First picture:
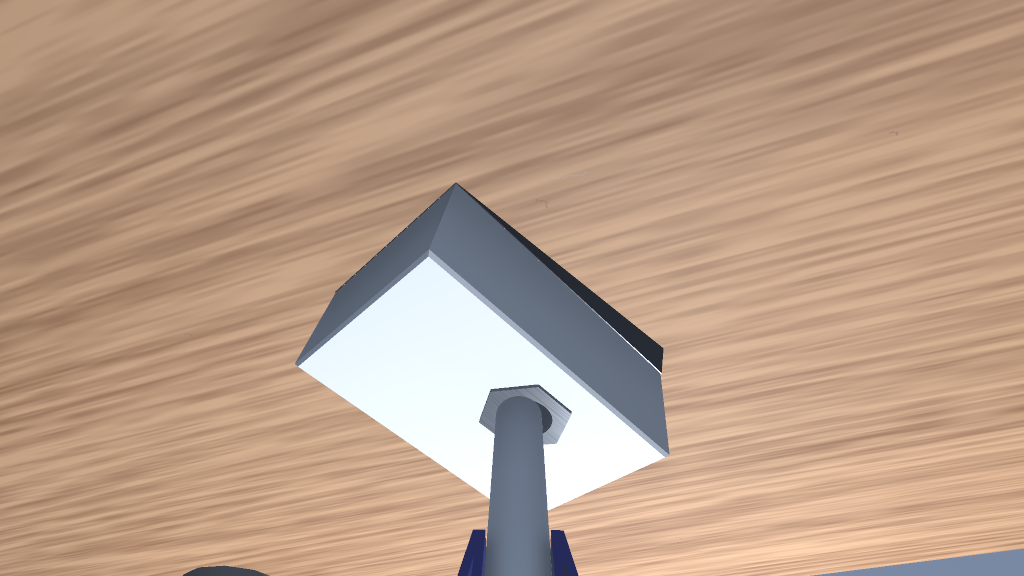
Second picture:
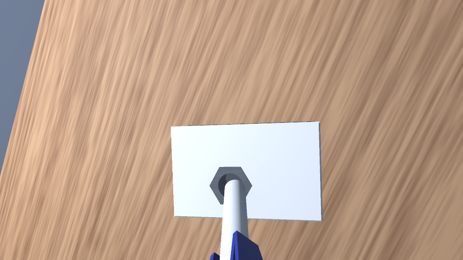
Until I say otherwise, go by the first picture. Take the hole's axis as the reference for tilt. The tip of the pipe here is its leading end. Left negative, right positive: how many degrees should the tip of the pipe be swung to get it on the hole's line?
4°
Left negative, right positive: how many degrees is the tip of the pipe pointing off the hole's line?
-4°
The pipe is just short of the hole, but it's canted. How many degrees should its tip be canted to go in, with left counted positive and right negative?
-4°
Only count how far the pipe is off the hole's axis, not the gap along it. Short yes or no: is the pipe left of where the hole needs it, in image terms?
Yes
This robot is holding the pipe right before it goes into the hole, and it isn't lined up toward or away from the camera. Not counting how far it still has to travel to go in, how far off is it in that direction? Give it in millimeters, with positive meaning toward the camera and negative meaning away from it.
+4 mm
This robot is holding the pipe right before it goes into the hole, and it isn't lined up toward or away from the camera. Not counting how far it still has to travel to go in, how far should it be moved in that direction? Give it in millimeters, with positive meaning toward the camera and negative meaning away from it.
-4 mm
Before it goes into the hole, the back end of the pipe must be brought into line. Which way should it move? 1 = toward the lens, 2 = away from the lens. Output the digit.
2
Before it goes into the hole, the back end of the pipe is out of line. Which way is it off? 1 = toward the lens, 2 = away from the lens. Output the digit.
1
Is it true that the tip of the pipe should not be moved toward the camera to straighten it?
No
